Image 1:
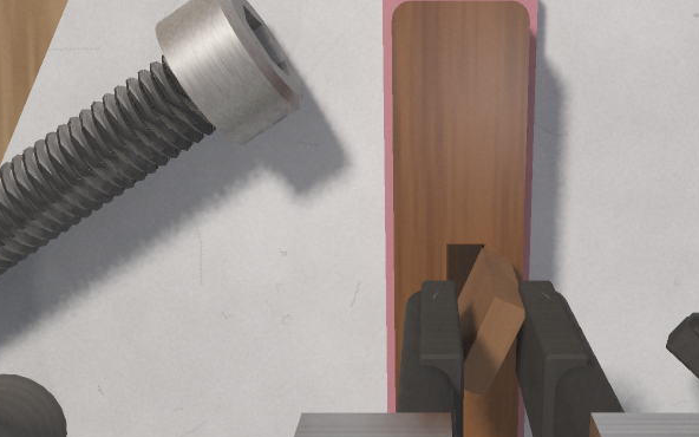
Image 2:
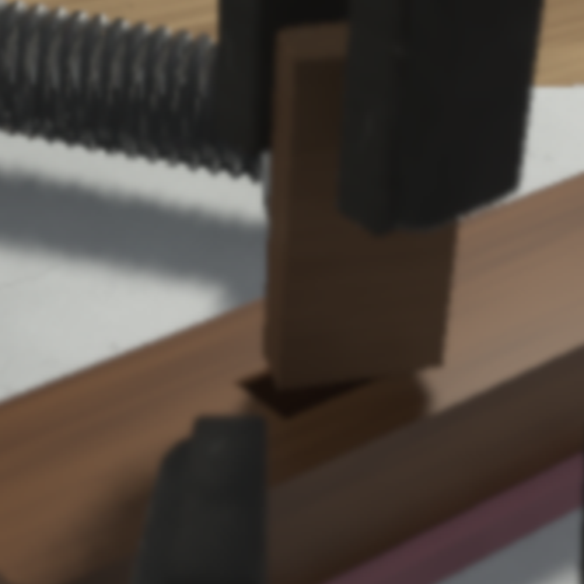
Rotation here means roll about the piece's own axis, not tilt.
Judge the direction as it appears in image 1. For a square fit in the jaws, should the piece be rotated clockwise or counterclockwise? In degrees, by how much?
counterclockwise, 23.8 deg

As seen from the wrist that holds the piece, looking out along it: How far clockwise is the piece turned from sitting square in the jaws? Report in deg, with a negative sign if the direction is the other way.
23.8

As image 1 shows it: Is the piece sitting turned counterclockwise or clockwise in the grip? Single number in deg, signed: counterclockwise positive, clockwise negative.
-23.8

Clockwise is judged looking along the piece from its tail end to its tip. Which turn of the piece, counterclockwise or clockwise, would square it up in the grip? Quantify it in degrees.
counterclockwise, 23.8 deg
